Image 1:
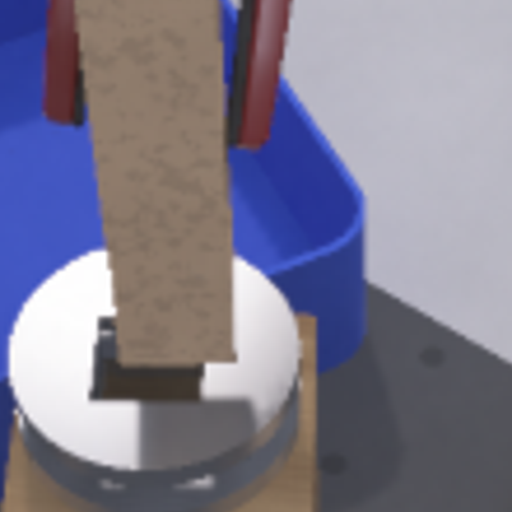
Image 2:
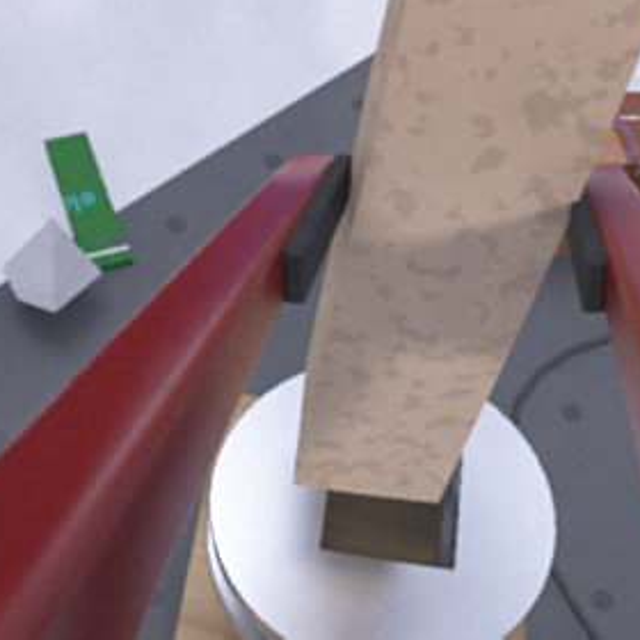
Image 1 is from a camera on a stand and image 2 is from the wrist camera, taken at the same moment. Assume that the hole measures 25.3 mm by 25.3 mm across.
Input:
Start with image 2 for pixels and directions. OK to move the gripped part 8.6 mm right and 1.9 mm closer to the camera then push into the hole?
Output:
No. Tilt the gripped part's tail end 2 degrees closer to the camera, pivoting on its lower end. Twist it 3 degrees clockwise, as seen from its tail end. Then make that move, and guide it straight in.
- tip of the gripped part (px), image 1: (178, 318)
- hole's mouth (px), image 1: (148, 357)
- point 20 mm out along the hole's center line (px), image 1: (143, 301)
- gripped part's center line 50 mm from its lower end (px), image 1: (165, 170)
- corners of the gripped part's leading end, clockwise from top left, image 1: (122, 274), (235, 271), (236, 363), (120, 366)
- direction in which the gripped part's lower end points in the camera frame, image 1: [0.00, 0.61, 0.79]
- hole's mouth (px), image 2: (393, 500)
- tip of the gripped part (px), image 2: (369, 432)
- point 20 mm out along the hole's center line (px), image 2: (413, 456)
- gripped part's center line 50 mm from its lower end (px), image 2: (425, 261)
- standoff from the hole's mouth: 18.9 mm
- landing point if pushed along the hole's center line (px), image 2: (354, 475)
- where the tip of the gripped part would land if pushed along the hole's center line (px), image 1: (183, 371)
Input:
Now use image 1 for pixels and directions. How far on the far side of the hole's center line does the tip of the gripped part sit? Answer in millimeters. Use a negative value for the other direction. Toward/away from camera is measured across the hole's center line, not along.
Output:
-4.8
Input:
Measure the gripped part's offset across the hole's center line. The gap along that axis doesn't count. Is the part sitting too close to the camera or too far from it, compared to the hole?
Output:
Too close
